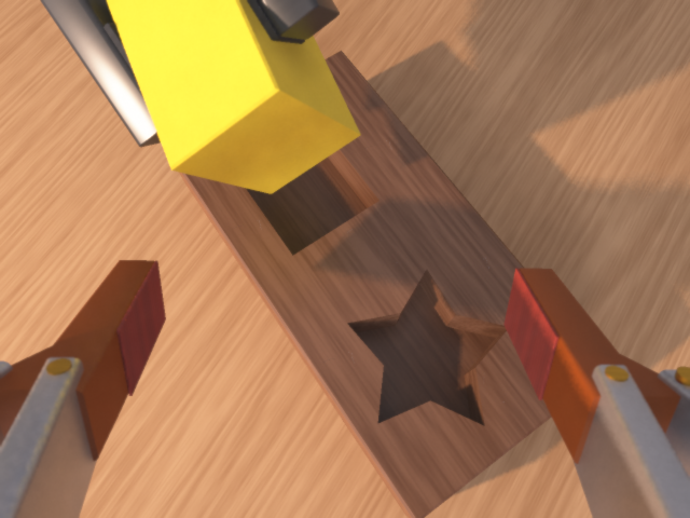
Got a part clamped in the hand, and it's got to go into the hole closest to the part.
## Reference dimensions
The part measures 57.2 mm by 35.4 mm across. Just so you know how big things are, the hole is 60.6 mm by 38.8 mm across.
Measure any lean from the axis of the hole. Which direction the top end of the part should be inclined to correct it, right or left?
It should be inclined to the right.
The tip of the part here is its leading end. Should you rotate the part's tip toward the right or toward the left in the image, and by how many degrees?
Toward the left, 29°
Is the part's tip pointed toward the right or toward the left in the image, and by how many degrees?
Toward the right, 29°
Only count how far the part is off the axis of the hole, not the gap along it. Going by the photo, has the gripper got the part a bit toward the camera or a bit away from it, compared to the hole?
A bit away from the camera, 6.7 mm.
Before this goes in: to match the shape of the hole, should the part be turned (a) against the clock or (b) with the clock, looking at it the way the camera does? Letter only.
a
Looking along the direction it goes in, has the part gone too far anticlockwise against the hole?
No
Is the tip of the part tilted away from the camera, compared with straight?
Yes
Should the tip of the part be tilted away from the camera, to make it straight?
No
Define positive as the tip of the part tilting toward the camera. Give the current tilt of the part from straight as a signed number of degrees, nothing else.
-13
